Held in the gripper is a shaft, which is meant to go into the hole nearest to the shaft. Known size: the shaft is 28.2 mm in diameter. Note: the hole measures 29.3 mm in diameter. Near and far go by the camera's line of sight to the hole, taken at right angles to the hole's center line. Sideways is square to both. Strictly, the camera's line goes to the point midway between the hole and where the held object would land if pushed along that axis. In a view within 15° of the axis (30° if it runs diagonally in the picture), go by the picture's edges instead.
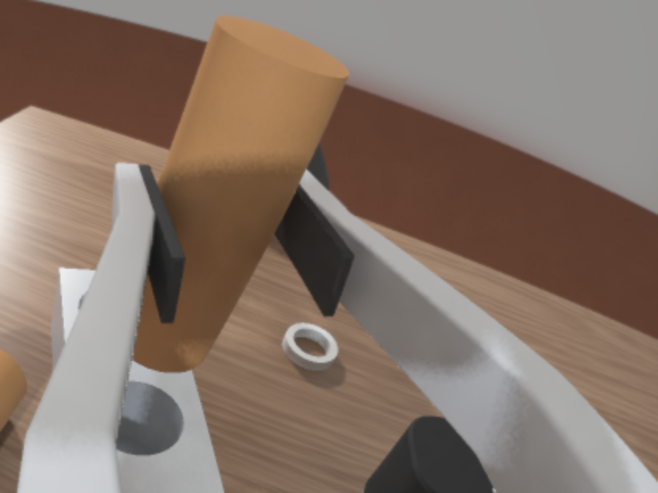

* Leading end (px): (158, 331)
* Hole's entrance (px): (137, 416)
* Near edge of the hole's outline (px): (124, 452)
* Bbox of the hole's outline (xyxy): [89, 381, 183, 455]
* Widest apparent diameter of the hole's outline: 96 px
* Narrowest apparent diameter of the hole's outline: 73 px
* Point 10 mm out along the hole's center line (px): (144, 395)
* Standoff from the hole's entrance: 37.3 mm
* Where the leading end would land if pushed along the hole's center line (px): (129, 420)
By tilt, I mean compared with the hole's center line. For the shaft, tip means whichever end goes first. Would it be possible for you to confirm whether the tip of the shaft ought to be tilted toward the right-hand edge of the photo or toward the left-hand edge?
It ought to be tilted toward the right-hand edge.
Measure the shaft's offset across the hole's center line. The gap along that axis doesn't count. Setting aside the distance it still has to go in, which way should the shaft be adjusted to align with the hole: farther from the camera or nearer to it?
Farther
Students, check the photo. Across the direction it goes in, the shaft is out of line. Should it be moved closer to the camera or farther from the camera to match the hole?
Farther
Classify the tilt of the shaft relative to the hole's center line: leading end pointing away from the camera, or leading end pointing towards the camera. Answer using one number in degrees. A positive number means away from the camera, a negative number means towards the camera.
0
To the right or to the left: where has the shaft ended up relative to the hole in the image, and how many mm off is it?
To the left, 1.7 mm
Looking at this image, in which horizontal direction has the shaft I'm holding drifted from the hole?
To the left.
